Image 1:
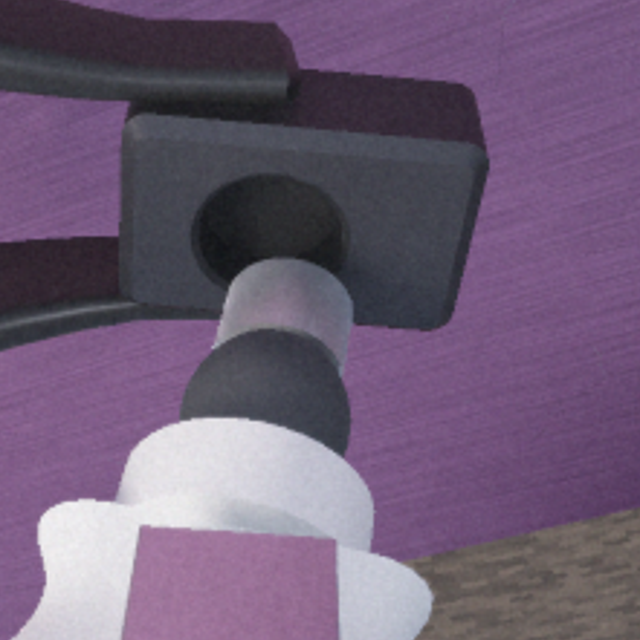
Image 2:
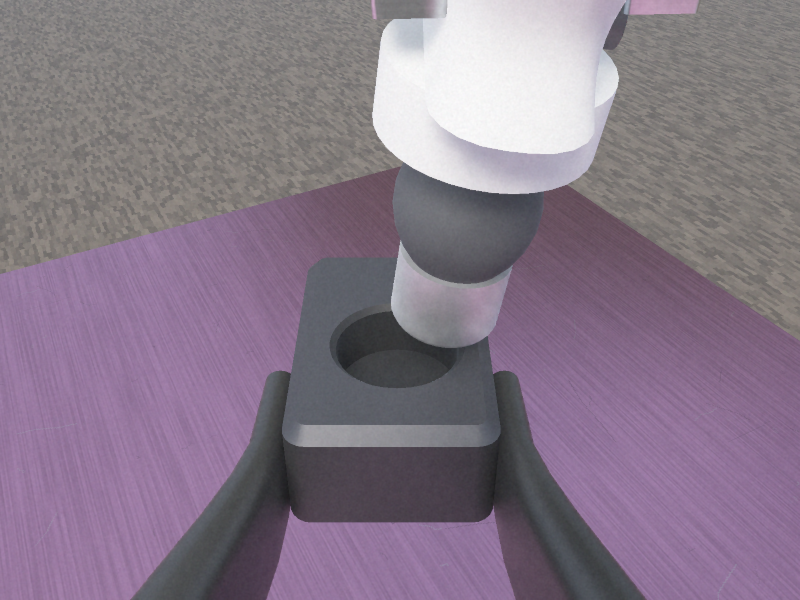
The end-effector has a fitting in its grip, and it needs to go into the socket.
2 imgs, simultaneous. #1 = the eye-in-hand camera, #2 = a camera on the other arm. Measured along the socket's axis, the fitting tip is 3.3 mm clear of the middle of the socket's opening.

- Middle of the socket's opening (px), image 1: (269, 240)
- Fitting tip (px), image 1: (290, 302)
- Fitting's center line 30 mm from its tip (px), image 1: (249, 493)
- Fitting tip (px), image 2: (443, 310)
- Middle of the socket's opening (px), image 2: (397, 342)
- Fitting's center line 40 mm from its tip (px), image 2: (499, 57)
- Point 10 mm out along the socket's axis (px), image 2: (397, 286)
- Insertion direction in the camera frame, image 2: [0.00, 0.81, 0.58]
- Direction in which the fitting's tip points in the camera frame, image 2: [-0.12, 0.73, 0.67]
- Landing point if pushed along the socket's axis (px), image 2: (442, 328)
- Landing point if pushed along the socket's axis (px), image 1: (291, 286)
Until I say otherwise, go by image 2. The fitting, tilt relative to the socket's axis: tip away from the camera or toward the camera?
Away
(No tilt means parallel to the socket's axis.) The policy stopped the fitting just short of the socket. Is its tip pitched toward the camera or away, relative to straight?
Its tip is pitched away from the camera.
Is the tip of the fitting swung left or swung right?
It's swung left.
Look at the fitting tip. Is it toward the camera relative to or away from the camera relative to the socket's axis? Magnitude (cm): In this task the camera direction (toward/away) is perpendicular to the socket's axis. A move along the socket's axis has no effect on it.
Away, 0.4 cm
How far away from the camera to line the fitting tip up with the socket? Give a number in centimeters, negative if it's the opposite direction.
-0.4
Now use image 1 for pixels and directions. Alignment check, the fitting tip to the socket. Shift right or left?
Left
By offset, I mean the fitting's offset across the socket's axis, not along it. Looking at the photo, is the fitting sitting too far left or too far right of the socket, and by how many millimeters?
Too far right, 3 mm
